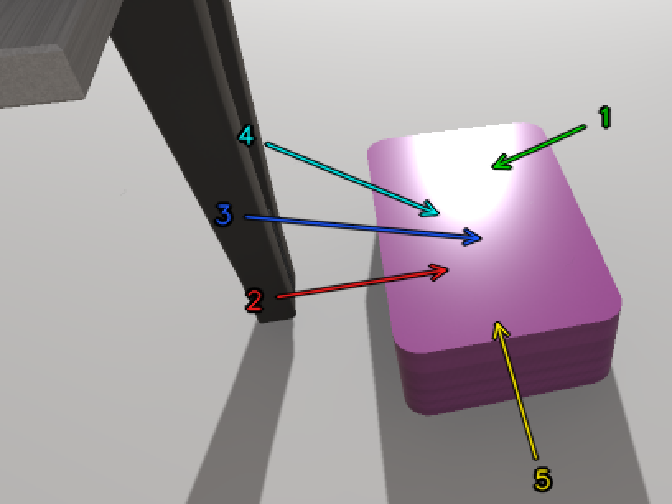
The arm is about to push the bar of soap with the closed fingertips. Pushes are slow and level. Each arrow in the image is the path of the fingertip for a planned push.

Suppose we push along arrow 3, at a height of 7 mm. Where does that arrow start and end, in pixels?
From (245, 216) to (478, 238)

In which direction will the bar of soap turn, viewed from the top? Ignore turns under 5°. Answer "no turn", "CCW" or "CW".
CW
